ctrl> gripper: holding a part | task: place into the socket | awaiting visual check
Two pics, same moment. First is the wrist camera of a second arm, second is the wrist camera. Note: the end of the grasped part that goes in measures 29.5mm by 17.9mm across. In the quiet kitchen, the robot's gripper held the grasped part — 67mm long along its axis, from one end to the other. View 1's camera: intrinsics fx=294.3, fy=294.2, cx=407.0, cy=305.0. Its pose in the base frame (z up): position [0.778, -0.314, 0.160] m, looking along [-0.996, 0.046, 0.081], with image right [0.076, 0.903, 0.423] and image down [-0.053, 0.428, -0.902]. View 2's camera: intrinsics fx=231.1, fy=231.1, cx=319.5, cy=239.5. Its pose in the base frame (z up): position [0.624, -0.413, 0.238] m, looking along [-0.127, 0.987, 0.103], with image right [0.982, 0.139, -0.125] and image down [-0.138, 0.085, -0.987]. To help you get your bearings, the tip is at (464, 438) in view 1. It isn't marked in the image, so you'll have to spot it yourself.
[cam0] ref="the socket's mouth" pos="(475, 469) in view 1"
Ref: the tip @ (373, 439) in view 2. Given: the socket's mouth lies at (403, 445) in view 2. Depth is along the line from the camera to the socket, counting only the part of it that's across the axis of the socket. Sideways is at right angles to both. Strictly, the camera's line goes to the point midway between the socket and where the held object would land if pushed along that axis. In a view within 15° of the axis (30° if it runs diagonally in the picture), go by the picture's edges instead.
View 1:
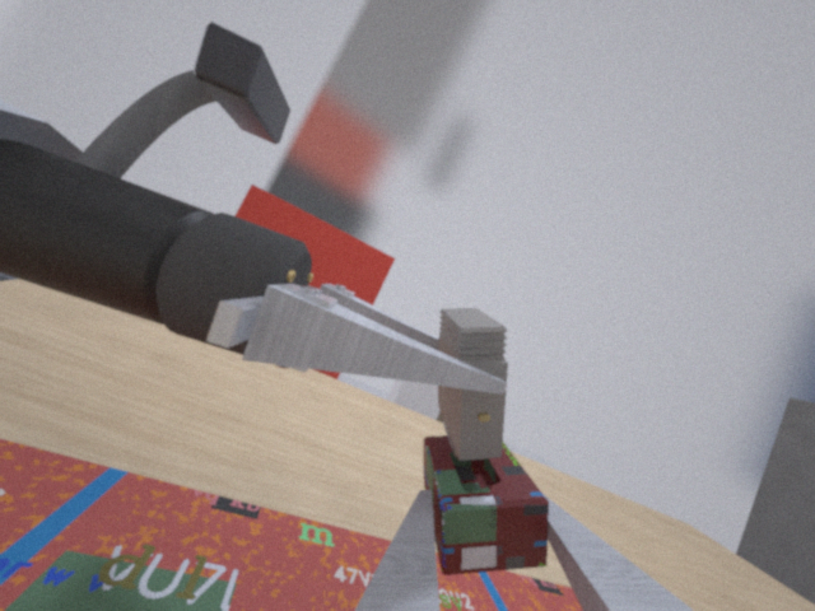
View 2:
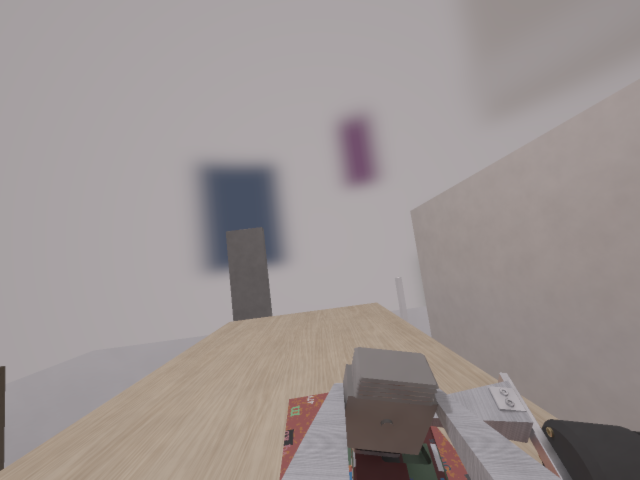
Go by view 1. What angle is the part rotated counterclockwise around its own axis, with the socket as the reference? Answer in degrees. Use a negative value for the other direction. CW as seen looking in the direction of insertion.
1.2
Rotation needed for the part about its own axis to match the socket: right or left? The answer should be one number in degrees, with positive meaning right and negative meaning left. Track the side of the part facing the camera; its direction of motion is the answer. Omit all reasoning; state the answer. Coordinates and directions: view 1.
-1.2
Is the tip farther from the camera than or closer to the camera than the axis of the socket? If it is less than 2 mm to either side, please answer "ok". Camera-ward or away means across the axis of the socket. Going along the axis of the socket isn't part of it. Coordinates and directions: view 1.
farther
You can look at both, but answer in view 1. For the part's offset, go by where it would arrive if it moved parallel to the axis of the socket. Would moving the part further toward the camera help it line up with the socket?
Yes
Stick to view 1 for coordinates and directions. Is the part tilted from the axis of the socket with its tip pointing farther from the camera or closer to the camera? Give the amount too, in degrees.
7.2 degrees farther
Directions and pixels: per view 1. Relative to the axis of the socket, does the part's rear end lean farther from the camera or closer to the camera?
closer
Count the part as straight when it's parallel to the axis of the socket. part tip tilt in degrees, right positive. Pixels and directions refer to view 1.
-1.7
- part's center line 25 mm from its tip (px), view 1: (466, 395)
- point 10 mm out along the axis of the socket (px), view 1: (475, 448)
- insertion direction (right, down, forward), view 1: [0.01, 1.00, 0.08]
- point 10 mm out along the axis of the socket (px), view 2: (404, 435)
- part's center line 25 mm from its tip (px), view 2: (380, 414)
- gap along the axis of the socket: 4.4 mm
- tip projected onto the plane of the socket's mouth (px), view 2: (373, 443)
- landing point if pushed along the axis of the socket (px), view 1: (464, 446)
